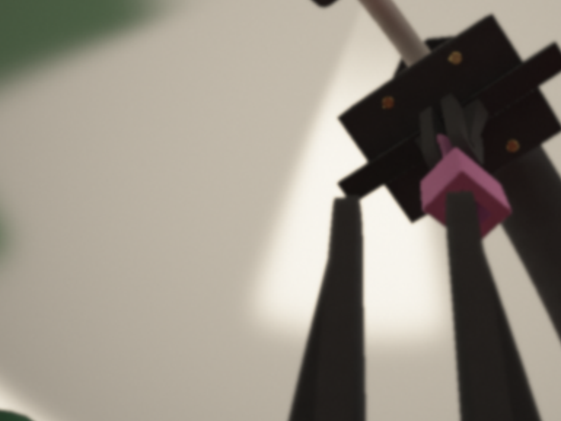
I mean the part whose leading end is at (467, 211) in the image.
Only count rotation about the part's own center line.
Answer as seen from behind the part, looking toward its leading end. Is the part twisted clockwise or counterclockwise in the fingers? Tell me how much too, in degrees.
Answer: clockwise, 15°

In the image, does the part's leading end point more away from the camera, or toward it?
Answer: toward

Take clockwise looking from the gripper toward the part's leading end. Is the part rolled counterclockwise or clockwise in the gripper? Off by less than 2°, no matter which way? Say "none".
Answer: clockwise

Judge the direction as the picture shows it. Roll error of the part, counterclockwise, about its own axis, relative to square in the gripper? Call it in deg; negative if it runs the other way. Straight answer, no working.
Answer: 15

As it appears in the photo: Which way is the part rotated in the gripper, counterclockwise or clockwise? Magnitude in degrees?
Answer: counterclockwise, 15°
